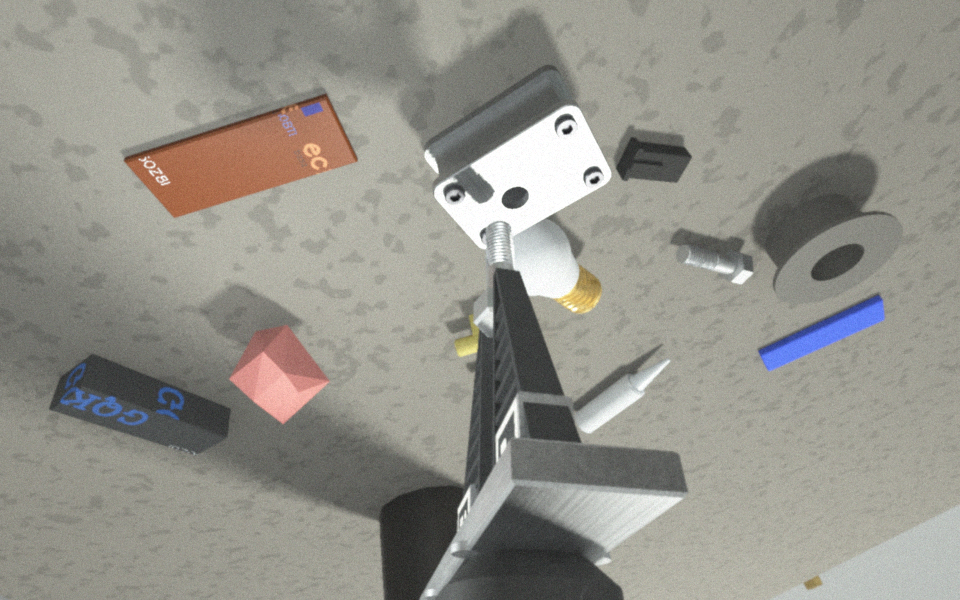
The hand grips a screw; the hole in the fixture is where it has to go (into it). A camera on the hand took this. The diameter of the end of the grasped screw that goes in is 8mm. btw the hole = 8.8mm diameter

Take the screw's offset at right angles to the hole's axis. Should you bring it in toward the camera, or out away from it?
In toward the camera

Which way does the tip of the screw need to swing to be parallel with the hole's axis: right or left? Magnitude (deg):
left, 10.7 deg

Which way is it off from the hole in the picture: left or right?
Left

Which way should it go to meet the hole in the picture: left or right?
Right
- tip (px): (498, 229)
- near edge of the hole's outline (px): (511, 187)
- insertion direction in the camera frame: [-0.18, -0.74, 0.64]
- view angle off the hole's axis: 41.0 deg
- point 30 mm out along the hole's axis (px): (540, 269)
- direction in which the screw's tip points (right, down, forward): [0.00, -0.78, 0.63]
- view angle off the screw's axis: 43.8 deg
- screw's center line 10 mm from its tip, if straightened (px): (506, 252)
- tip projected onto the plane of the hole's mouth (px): (492, 209)
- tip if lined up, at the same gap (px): (522, 217)
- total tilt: 10.8 deg
